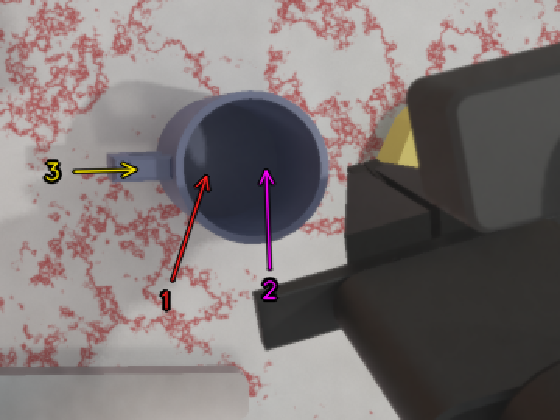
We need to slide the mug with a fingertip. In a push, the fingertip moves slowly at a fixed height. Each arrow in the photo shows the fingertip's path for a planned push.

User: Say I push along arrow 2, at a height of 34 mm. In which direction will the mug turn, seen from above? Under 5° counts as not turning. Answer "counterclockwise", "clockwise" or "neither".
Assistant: counterclockwise
